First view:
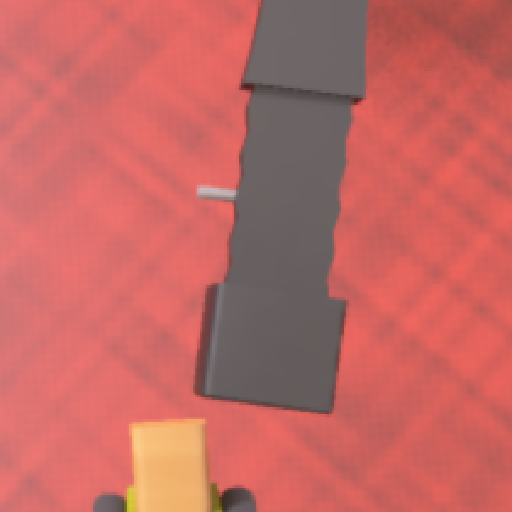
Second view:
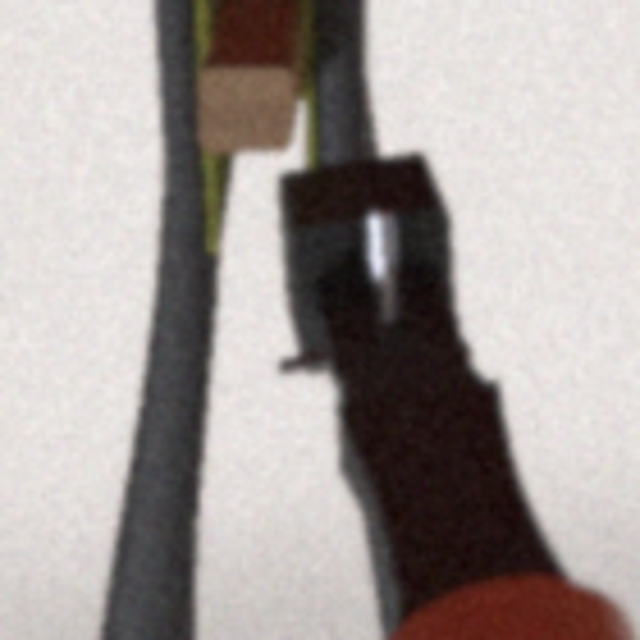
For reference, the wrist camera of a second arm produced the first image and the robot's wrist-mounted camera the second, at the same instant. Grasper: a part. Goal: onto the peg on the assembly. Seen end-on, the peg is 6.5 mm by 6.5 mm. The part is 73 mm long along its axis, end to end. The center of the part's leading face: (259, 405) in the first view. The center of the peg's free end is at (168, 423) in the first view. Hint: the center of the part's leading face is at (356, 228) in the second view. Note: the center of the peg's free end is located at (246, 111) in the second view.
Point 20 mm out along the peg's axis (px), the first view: (153, 195)
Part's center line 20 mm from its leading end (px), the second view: (403, 373)
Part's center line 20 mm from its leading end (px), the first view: (291, 165)
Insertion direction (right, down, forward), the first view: [0.06, 1.00, -0.01]

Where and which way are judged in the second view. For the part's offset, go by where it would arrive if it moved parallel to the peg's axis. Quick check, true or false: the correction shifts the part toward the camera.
True

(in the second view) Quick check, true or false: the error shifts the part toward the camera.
False
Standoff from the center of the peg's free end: 1.7 mm

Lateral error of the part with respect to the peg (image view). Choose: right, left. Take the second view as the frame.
Right

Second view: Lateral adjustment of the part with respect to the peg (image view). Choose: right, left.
Left
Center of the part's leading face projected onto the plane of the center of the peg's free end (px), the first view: (261, 425)

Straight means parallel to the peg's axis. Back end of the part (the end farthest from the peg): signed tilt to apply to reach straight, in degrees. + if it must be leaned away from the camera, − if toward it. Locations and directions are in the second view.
4°

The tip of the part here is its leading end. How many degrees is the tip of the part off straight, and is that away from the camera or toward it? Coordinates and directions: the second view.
4°, away from the camera
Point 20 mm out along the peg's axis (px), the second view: (214, 256)

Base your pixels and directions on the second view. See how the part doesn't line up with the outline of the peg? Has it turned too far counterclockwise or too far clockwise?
counterclockwise

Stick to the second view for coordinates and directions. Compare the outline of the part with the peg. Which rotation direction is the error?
Counterclockwise
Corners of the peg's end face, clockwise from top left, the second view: (197, 68), (292, 67), (294, 153), (200, 154)
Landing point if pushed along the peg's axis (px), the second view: (357, 216)

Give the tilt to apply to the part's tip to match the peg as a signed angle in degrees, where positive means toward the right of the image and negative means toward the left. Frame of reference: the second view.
+11°

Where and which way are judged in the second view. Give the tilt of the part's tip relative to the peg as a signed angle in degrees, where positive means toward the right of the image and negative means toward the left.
-11°

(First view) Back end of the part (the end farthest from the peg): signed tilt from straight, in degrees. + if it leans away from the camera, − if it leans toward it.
2°

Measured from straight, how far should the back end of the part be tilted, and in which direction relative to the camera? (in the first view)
2°, toward the camera
